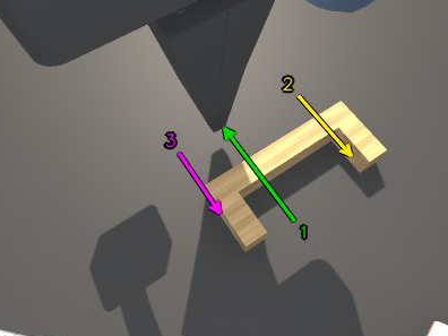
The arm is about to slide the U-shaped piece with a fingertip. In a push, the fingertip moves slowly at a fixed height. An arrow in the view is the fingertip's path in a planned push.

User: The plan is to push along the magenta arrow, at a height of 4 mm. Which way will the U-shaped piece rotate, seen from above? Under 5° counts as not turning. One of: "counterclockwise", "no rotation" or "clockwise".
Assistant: counterclockwise
